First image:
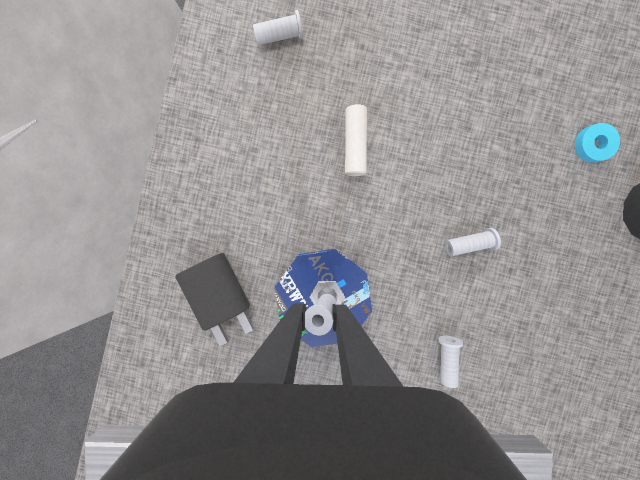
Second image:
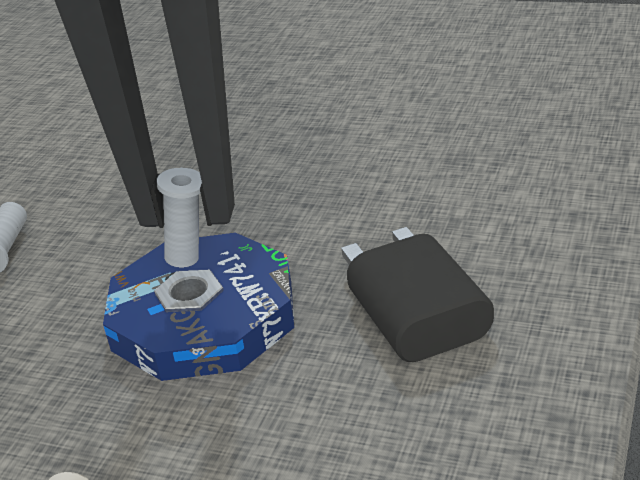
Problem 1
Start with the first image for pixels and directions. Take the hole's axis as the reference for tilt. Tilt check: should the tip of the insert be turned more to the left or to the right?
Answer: left
